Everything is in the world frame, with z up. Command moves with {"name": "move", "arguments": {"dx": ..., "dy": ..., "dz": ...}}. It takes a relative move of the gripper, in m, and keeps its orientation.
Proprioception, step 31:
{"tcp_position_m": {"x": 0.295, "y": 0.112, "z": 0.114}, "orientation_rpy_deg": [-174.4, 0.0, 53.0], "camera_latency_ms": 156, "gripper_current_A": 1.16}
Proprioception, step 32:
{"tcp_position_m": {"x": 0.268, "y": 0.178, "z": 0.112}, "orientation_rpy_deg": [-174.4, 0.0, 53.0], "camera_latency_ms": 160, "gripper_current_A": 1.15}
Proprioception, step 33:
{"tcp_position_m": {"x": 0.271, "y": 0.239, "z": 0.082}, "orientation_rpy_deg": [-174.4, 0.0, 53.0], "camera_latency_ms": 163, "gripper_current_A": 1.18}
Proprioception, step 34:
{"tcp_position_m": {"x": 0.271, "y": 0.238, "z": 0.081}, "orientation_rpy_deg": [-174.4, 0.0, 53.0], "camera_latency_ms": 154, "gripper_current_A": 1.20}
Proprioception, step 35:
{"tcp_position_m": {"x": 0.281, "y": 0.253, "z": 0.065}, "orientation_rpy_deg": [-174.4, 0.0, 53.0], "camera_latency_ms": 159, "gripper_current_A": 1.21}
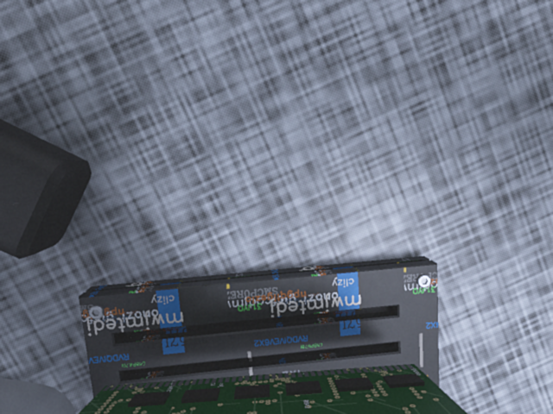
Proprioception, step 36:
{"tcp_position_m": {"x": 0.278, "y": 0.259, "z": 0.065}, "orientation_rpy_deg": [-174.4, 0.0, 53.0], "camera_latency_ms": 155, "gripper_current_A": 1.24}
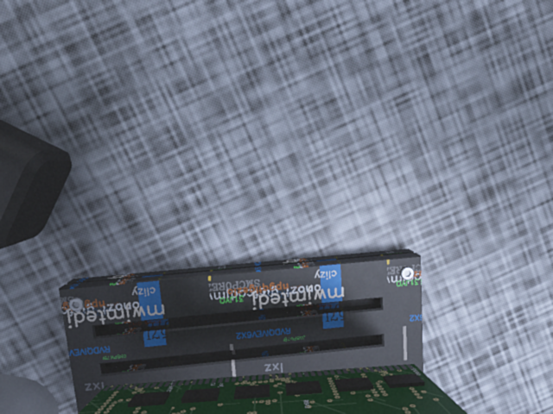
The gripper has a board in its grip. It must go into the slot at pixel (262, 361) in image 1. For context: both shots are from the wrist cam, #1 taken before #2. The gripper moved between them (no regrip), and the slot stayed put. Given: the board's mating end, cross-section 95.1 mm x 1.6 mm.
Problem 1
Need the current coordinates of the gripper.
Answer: {"x": 0.278, "y": 0.259, "z": 0.065}
